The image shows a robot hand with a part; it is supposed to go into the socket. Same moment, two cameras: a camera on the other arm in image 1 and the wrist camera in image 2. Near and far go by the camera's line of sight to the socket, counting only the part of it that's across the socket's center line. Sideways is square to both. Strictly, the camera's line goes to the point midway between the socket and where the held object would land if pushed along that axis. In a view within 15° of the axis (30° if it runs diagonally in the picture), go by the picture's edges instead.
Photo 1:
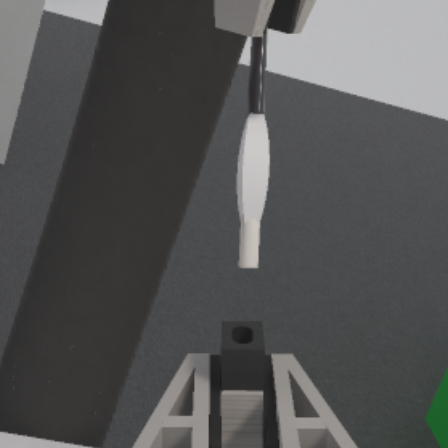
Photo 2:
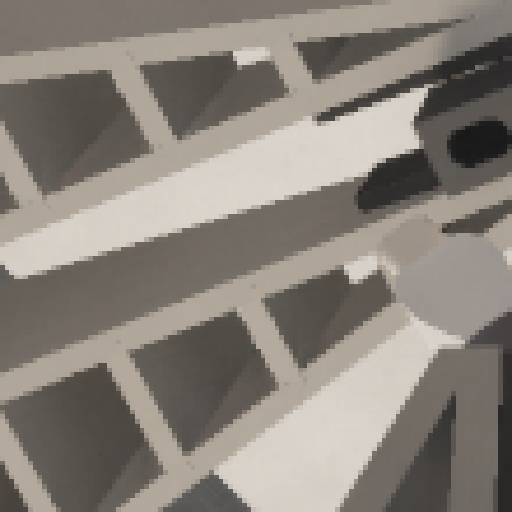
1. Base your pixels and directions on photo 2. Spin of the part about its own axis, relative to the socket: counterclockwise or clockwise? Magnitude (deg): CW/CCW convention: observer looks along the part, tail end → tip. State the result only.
counterclockwise, 4°
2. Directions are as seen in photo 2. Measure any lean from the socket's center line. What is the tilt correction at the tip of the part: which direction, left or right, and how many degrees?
Right, 21°
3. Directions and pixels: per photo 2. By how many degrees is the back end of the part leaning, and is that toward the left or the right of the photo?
21°, toward the right.
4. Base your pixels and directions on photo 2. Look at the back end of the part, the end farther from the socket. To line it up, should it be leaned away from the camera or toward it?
Away
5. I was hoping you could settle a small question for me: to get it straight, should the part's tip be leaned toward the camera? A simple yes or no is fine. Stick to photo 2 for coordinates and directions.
Yes
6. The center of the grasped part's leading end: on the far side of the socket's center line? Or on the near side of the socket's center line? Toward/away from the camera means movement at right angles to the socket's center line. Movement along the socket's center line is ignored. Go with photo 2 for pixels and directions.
far side
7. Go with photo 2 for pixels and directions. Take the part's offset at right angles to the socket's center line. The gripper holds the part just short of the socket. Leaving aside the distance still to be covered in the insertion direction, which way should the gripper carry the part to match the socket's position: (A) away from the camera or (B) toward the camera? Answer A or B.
B
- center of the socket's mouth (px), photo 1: (242, 334)
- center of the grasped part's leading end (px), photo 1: (248, 267)
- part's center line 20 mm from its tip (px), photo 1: (254, 138)
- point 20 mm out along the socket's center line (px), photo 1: (245, 220)
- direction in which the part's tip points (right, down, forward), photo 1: [-0.06, 0.98, -0.18]
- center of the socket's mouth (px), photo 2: (479, 143)
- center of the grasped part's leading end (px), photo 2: (406, 240)
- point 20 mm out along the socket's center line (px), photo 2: (432, 255)
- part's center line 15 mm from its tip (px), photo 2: (464, 298)
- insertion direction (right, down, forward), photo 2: [0.14, -0.28, 0.95]
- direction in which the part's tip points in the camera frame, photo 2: [-0.32, -0.11, 0.94]
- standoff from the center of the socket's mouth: 13.8 mm
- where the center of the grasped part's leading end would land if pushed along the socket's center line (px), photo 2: (440, 164)
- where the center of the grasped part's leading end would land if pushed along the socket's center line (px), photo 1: (246, 347)
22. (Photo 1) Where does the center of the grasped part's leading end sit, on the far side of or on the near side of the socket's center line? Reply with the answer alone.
near side
